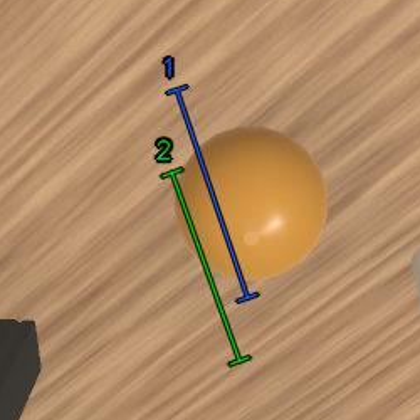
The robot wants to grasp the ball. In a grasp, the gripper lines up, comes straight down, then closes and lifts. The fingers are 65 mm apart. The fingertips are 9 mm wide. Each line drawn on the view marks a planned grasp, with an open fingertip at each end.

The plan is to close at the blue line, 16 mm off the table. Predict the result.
It's held firmly, and lifts cleanly.
